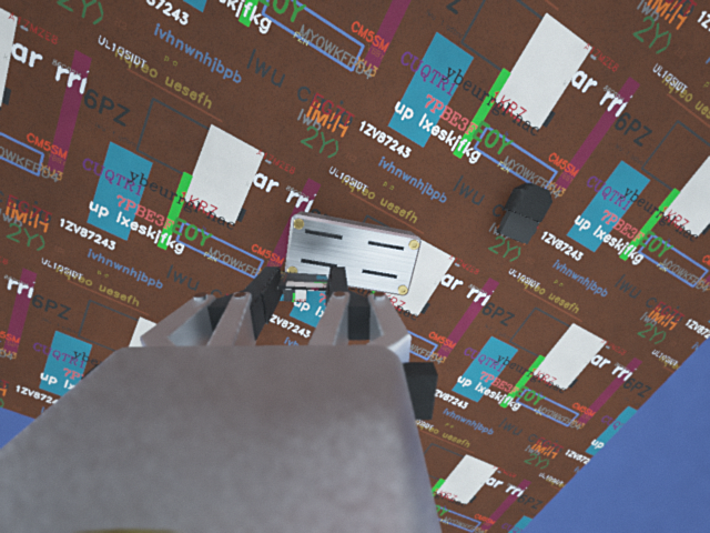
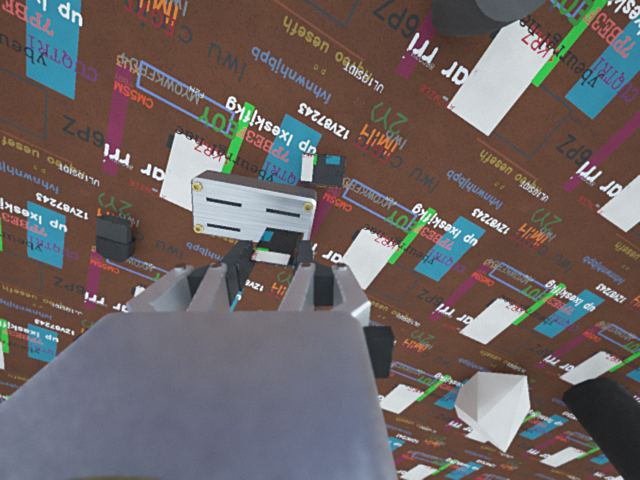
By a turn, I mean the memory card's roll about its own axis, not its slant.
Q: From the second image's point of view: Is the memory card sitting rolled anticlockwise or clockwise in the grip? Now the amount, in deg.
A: clockwise, 5.2°

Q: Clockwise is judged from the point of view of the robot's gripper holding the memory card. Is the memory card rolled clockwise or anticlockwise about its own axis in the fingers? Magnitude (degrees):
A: clockwise, 5.2°

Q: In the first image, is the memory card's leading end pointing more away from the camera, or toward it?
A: away
